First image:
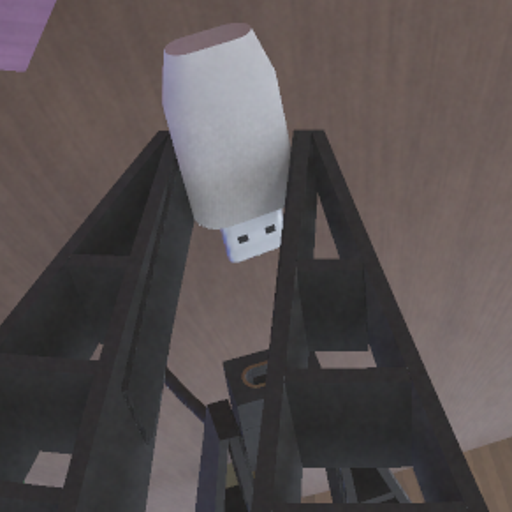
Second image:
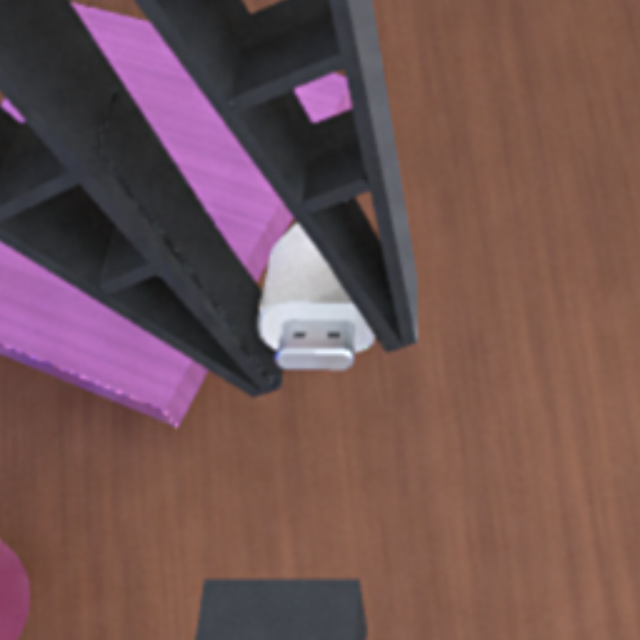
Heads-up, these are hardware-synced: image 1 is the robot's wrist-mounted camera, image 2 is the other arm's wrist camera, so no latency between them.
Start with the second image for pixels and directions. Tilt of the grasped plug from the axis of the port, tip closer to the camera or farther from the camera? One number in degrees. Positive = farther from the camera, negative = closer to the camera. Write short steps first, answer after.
Tip at [314, 360]
20 mm back along its center line: [324, 274]
If it were straight, that would be at [331, 236]
The difference has a component of 34.1 px farther from the camera
At about 6.15 px/mm, that's 34.1 / 6.15 = 5.5 mm
Its tail end leans asin(5.5 / 20) = 16° that way, so its tip points closer to the camera
Answer: -16

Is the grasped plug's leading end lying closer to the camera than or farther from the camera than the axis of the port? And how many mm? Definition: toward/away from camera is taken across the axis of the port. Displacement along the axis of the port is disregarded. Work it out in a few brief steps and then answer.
The second image: tip at [314, 360], port at [287, 603]
The first image: tip at [258, 249], port at [273, 371]
Let g be the gap along the axis, d the offset away from the second image's camera, and s the offset to the right in the second image
s ≈ -0.2 mm
In the second image it looks 25.9 mm out along the axis: 0.85 g - 0.52 d = 25.9
In the first image it looks 15.6 mm out along the axis: 0.52 g + 0.79 d + 0.33 s = 15.6
Solving: g = 30.4 mm, d = -0.2 mm
Answer: 0.2 mm closer

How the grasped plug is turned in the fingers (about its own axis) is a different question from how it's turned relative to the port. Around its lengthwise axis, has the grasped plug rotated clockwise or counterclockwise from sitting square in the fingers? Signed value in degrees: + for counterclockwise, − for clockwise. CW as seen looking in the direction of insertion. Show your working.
Across its tip, its midline runs from [276, 360] to [353, 361]
Square in the fingers, that would run from [280, 374] to [349, 347]
So it's rolled about 26° counterclockwise
Answer: 26

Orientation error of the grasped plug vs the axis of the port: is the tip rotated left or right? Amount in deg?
1° right

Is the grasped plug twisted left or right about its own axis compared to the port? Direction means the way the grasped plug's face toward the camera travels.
Right
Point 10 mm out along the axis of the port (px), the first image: [269, 335]
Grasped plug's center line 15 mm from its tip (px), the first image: [234, 150]
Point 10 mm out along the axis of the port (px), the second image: [297, 516]
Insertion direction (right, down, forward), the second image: [-0.01, 0.85, -0.53]
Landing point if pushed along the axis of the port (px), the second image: [285, 602]
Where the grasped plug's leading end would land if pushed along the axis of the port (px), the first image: [273, 372]
